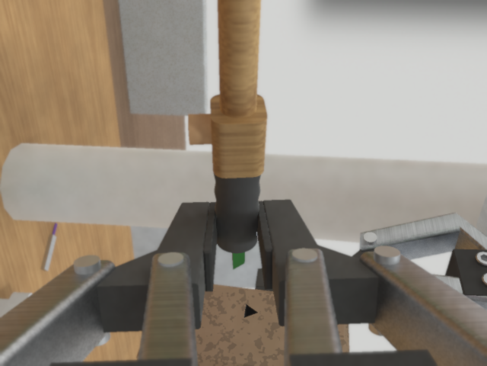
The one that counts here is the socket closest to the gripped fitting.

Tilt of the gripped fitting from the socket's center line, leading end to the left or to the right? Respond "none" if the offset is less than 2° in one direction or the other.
none

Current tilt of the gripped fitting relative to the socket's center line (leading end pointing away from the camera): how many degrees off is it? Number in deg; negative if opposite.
-1

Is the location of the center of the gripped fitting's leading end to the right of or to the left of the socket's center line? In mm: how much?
3.6 mm left

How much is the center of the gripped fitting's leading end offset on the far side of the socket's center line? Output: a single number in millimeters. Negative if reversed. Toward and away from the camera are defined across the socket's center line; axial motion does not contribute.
+4.2

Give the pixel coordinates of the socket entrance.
[249, 311]

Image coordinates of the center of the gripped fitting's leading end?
[236, 264]

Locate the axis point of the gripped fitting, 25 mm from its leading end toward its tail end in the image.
[237, 203]

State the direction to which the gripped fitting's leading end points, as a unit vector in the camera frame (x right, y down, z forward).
[-0.02, 0.74, 0.68]

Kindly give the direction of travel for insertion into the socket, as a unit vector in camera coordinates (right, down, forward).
[0.01, 0.72, 0.69]

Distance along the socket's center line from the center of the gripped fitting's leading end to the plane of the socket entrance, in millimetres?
19.4 mm

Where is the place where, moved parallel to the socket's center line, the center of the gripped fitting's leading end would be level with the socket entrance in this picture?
[237, 299]

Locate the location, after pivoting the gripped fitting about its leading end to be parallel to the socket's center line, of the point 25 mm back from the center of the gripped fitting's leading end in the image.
[234, 204]
